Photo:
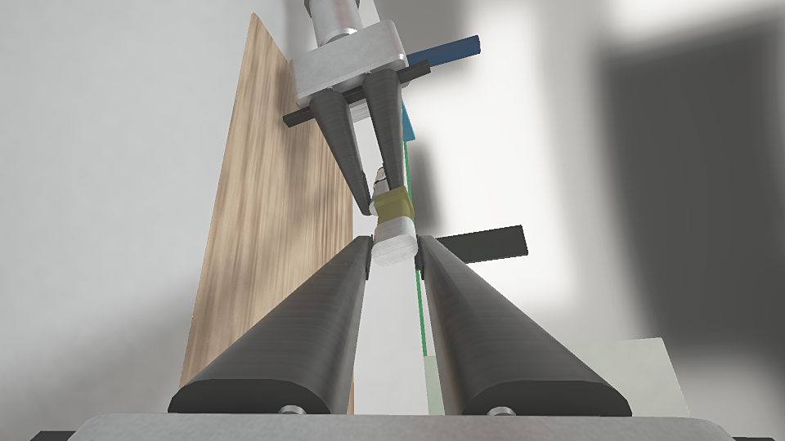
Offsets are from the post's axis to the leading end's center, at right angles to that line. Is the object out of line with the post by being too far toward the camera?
Yes
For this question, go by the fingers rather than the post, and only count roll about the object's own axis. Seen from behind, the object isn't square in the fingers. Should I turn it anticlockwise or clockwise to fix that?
clockwise
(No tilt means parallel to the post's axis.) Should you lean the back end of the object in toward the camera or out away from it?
away
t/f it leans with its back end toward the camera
true
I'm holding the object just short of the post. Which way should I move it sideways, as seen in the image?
Left.
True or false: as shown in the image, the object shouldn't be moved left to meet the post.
False
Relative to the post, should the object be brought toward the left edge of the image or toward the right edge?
It should be brought toward the left edge.
